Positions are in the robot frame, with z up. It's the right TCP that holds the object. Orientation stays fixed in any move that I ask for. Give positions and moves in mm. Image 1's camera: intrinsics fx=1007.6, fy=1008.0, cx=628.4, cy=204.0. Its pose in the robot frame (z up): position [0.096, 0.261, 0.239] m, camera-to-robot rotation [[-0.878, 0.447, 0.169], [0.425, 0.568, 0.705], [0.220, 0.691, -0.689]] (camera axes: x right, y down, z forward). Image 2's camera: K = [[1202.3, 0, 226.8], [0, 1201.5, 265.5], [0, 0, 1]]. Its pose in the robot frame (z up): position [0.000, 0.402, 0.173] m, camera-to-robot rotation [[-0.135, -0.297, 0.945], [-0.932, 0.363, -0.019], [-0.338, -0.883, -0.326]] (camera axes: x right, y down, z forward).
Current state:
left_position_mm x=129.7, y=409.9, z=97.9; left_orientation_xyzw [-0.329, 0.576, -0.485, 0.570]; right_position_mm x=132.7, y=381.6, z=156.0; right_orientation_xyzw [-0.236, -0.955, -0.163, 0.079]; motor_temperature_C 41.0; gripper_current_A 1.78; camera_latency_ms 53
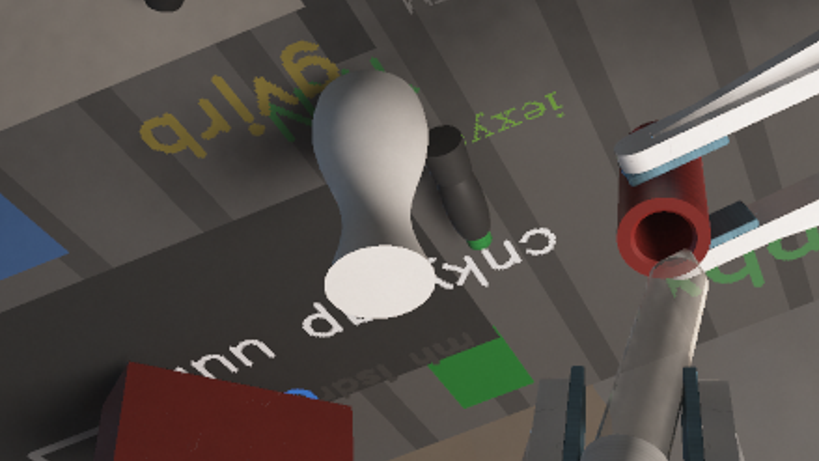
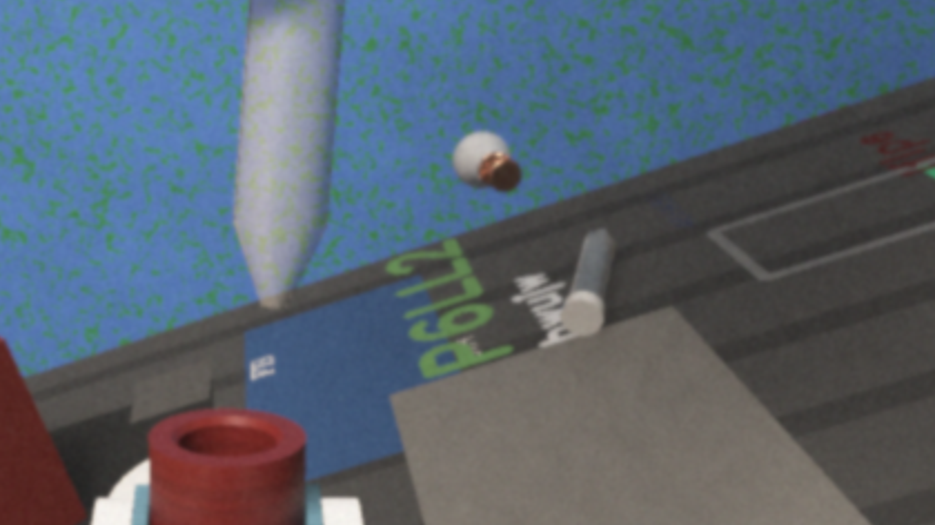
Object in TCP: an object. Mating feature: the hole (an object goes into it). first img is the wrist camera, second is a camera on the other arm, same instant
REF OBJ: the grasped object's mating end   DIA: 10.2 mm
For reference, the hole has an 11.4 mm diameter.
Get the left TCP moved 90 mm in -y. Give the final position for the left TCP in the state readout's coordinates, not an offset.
x=129.7, y=319.9, z=97.9
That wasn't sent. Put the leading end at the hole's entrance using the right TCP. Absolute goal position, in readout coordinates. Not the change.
x=137.6, y=391.7, z=141.2
